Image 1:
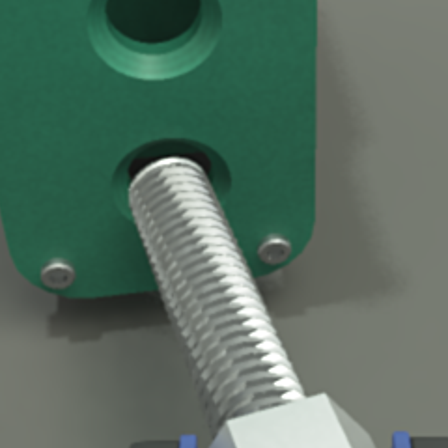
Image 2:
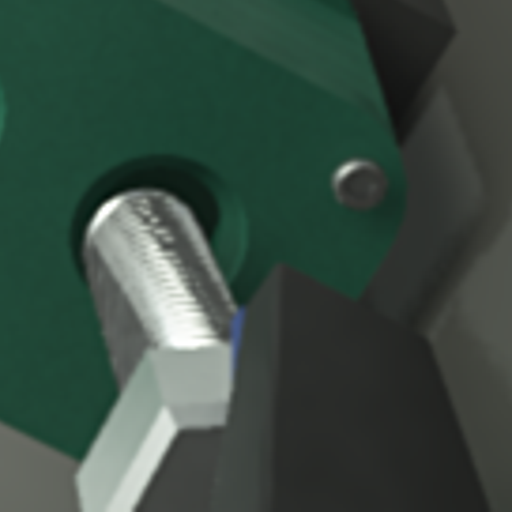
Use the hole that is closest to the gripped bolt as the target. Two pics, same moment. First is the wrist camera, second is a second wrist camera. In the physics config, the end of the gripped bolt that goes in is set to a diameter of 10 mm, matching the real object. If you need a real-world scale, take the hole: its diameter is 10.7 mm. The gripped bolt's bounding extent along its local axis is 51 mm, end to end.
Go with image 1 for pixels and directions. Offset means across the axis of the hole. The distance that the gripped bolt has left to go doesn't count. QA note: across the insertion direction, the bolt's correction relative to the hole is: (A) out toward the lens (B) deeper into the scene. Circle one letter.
B
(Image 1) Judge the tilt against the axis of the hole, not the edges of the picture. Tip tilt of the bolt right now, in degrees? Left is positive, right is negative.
+10.3°
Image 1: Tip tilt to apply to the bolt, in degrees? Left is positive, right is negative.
-10.3°
